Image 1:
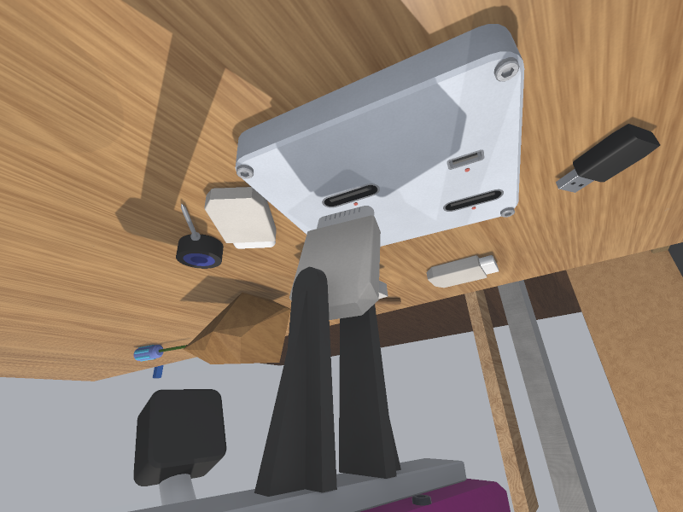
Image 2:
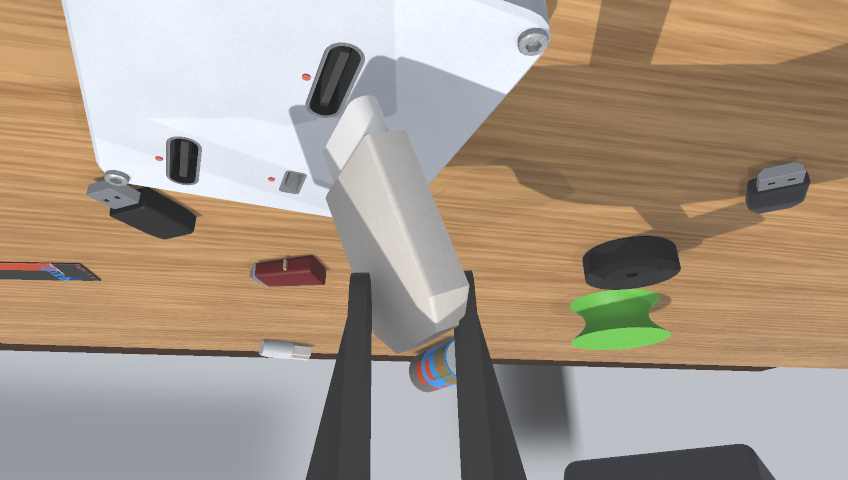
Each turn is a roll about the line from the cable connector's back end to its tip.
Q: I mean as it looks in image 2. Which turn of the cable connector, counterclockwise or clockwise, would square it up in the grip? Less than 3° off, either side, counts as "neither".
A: Counterclockwise
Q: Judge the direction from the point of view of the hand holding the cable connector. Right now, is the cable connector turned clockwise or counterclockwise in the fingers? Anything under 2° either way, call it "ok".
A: Clockwise
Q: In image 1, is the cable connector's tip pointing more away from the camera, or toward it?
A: Away
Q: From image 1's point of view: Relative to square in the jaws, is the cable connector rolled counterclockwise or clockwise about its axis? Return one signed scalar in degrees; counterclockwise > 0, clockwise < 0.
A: -26.6
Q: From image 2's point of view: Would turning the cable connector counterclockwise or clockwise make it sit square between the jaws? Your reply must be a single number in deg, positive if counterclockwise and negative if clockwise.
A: +26.6
